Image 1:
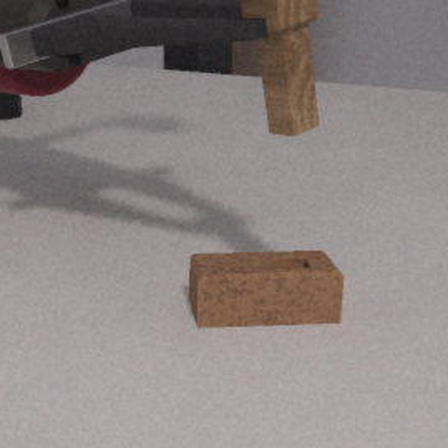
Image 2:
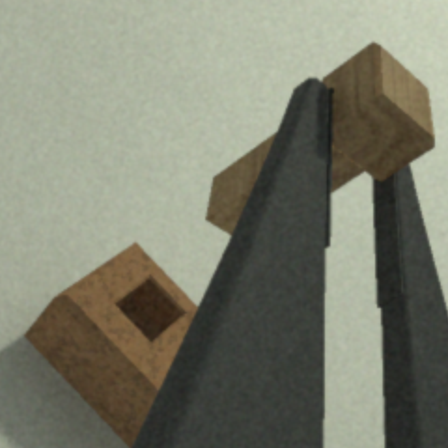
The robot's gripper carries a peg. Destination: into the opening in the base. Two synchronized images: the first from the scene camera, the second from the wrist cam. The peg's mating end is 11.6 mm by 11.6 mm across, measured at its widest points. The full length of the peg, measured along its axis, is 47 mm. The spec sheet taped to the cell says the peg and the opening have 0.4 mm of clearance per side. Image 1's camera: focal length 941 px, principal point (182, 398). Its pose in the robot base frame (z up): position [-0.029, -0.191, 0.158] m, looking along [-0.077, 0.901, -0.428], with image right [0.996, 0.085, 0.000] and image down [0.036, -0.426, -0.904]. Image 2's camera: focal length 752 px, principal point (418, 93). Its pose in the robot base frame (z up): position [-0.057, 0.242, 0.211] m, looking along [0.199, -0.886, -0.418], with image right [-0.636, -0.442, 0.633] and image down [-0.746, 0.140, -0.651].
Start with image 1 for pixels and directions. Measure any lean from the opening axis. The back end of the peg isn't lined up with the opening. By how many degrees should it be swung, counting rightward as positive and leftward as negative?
+10°
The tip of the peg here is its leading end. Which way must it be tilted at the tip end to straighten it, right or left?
left
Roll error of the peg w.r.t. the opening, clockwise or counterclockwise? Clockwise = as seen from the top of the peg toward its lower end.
counterclockwise
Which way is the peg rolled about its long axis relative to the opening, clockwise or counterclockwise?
counterclockwise
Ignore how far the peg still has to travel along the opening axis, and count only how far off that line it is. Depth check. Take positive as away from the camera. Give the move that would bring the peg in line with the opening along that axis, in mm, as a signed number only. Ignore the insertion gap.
-6.3
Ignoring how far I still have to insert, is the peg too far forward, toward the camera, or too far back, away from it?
It's too far back.
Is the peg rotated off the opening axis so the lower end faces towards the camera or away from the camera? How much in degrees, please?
away, 6 deg
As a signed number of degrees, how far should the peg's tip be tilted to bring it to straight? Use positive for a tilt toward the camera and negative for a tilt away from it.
+6°
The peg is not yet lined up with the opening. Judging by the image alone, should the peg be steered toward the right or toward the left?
Toward the right
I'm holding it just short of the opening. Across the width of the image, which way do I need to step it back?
To the right.
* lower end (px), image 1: (294, 129)
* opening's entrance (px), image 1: (290, 262)
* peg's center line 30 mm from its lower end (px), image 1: (282, 34)
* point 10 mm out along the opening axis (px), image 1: (291, 233)
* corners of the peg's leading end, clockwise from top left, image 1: (269, 133), (294, 123), (319, 126), (293, 136)
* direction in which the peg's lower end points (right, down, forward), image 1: [0.18, 0.85, 0.49]
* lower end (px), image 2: (231, 211)
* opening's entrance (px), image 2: (151, 308)
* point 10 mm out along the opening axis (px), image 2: (172, 285)
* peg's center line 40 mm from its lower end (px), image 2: (377, 111)
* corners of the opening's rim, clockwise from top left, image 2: (115, 302), (149, 276), (184, 312), (152, 341)
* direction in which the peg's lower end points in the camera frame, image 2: [-0.77, 0.52, 0.36]
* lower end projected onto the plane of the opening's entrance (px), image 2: (132, 321)
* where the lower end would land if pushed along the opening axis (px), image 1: (287, 257)
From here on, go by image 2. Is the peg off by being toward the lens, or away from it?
Toward the lens, 6.2 mm.
